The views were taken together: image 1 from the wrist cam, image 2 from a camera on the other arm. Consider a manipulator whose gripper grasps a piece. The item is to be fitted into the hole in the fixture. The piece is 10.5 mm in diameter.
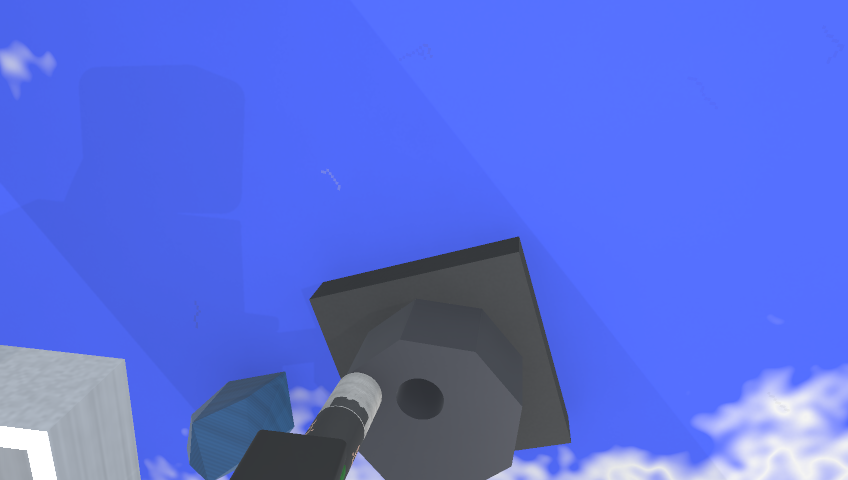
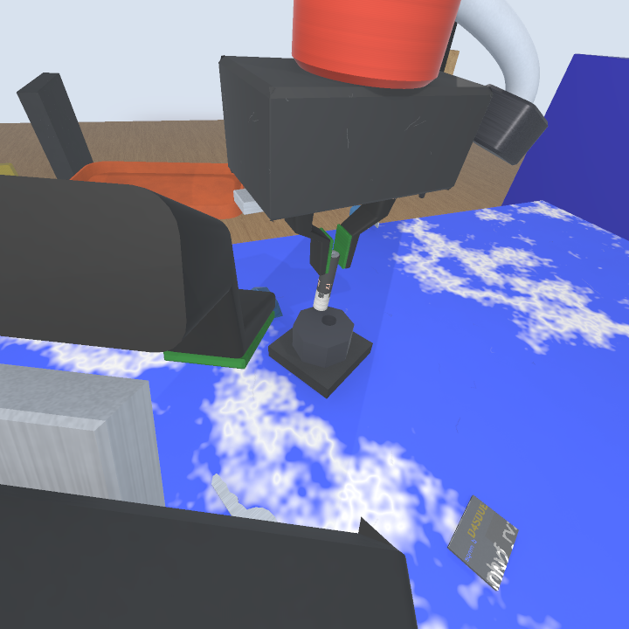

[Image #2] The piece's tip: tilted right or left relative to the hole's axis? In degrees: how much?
5° left

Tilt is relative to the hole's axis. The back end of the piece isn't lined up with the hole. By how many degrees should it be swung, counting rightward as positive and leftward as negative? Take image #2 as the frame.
-5°

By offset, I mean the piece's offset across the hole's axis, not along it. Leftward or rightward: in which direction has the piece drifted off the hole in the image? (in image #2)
Leftward

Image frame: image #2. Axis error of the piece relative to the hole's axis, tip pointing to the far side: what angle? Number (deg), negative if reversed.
-4

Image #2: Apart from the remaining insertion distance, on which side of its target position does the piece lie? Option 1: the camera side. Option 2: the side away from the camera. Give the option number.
2

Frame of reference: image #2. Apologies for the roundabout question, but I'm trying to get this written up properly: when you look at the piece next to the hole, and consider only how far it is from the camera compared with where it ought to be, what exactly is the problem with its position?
It's too far from the camera
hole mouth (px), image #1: (419, 399)
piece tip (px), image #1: (359, 393)
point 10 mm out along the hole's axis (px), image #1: (411, 428)
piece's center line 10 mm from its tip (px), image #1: (346, 416)
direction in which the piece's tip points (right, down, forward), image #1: [0.16, -0.22, 0.96]
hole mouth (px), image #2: (329, 320)
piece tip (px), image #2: (320, 306)
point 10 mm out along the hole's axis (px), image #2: (330, 309)
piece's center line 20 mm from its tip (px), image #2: (325, 284)
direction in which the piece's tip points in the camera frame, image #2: [-0.17, 0.77, 0.62]
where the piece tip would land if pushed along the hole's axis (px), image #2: (319, 308)
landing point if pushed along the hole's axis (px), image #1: (361, 388)
